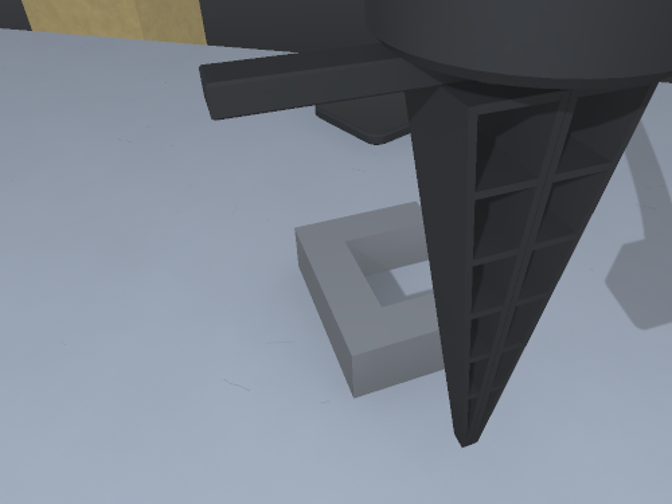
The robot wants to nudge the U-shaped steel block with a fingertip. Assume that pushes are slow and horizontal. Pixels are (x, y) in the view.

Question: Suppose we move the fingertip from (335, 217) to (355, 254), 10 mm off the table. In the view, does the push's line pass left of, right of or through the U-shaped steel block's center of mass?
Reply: Through it

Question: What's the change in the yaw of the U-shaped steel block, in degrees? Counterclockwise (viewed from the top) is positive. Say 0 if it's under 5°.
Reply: 0
